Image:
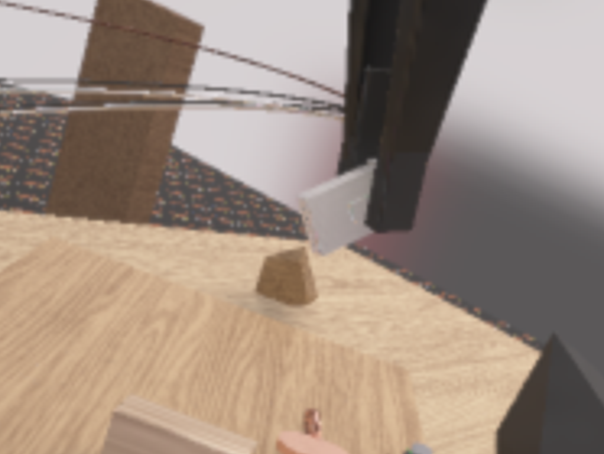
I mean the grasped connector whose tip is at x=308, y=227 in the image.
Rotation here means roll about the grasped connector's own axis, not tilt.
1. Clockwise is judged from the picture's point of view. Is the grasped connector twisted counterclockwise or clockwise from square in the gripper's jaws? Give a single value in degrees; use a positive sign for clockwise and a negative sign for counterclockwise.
-12.7
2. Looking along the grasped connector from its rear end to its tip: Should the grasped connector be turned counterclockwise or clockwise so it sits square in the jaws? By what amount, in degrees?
counterclockwise, 12.7 deg
